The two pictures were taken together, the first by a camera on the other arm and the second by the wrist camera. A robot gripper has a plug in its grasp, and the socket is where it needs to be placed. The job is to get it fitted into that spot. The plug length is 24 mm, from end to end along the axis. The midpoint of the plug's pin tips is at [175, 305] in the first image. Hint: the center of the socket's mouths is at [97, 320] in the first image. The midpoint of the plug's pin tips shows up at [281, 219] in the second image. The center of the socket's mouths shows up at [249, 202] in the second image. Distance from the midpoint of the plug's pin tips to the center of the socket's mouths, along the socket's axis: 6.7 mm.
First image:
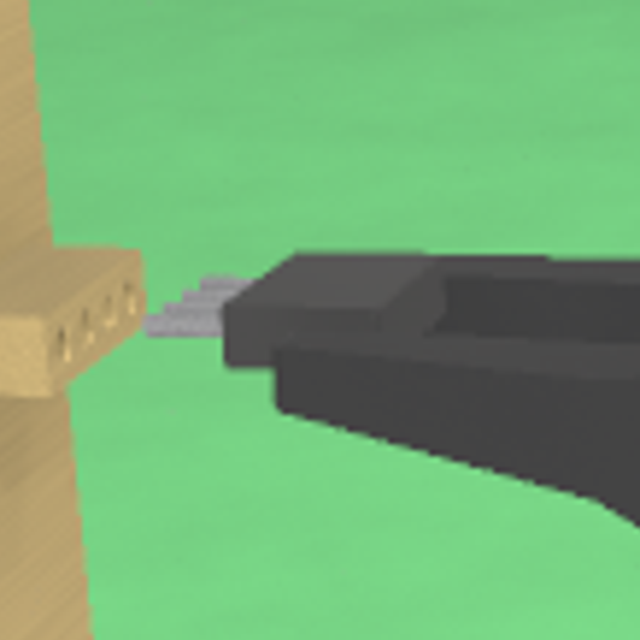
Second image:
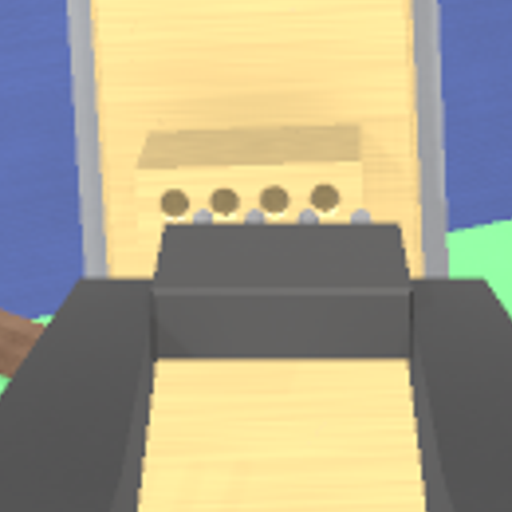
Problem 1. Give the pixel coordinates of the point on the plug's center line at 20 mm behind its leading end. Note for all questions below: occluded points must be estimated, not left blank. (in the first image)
[374, 311]
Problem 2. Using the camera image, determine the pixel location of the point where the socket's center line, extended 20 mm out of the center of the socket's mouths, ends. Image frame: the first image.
[292, 329]
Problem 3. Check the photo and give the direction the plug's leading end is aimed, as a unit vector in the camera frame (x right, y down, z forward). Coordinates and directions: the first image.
[-0.95, -0.05, 0.32]
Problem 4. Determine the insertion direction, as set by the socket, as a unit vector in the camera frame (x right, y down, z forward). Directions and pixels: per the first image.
[-0.94, -0.06, 0.35]
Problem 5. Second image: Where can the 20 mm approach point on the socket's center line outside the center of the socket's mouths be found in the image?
[236, 283]
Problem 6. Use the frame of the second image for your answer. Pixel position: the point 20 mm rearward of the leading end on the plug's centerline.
[281, 306]
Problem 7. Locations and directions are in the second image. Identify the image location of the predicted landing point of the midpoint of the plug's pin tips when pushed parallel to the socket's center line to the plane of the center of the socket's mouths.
[284, 194]
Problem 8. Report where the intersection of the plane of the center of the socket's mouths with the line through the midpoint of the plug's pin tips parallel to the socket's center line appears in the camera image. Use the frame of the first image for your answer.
[111, 302]
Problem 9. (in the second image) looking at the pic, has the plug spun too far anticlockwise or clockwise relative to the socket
clockwise
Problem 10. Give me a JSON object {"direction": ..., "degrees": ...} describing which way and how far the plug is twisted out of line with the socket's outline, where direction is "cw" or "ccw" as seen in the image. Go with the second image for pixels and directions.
{"direction": "cw", "degrees": 3}
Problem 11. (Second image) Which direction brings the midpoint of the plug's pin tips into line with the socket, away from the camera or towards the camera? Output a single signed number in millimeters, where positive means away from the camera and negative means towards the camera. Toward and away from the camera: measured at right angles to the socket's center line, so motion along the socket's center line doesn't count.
1
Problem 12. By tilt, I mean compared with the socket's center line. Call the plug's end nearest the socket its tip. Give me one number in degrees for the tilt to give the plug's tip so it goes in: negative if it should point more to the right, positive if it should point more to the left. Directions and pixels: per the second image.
-2°
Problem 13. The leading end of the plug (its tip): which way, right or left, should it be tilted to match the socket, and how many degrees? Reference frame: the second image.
Right, 2°
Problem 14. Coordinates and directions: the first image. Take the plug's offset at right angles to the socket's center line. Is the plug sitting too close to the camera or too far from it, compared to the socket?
Too far
